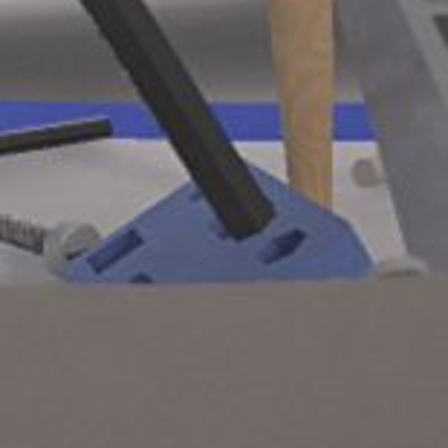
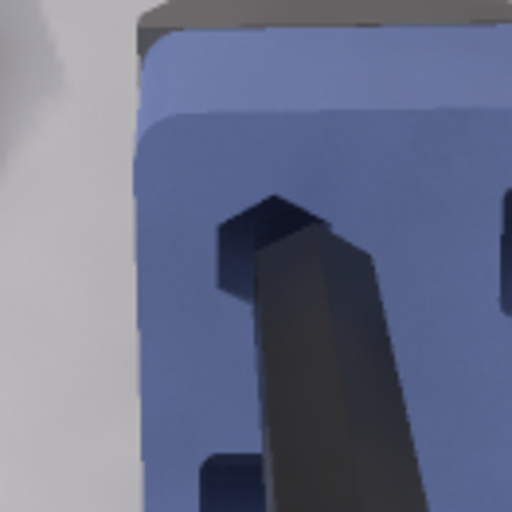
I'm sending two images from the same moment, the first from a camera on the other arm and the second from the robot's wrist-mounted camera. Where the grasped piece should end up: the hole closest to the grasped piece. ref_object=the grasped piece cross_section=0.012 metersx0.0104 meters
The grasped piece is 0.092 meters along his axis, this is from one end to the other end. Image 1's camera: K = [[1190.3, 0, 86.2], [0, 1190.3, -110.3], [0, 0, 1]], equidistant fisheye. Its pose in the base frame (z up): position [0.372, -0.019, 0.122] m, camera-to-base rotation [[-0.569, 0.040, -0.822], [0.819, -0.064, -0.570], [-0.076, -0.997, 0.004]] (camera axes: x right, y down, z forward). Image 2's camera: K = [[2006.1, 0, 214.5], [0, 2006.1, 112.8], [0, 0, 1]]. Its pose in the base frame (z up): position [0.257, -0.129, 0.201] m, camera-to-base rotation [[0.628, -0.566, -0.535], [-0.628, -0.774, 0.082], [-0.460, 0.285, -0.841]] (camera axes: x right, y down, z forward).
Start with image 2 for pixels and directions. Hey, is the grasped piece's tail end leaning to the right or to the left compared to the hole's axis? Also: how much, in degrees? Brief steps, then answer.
Tip at x=311, y=282
30 mm back along its center line: x=334, y=438
If it were straight, that would be at x=333, y=438
The difference has a component of 0.8 px to the right
At about 13.23 px/mm, that's 0.8 / 13.23 = 0.1 mm
Its tail end leans asin(0.1 / 30) = 0° that way
Final answer: 0°
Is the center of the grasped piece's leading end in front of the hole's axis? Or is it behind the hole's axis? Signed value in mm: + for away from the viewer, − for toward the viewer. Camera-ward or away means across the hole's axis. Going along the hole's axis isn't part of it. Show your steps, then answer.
Image 2: tip at x=311, y=282, hole at x=274, y=256
Image 1: tip at x=253, y=226, hole at x=282, y=246
Let g be the gap along the axis, d the offset away from image 2's camera, and s the offset to the right in image 2
s ≈ 3.1 mm
In image 2 it looks 2.6 mm out along the axis: 0.38 g + 0.92 d - 0.02 s = 2.6
In image 1 it looks 6.9 mm out along the axis: 0.91 g + 0.4 d - 0.11 s = 6.9
Solving: g = 8.2 mm, d = -0.5 mm
Final answer: -0.5
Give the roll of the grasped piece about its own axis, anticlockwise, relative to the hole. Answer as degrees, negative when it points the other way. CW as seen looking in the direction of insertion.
-2
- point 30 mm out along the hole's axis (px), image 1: x=211, y=134
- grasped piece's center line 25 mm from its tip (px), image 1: x=192, y=130
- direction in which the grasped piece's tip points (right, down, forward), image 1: [0.53, 0.85, 0.09]
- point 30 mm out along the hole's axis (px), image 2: x=288, y=399
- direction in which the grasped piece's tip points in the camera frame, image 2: [-0.01, -0.31, 0.95]
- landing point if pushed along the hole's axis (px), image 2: x=306, y=248
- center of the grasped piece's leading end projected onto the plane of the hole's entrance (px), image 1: x=271, y=255
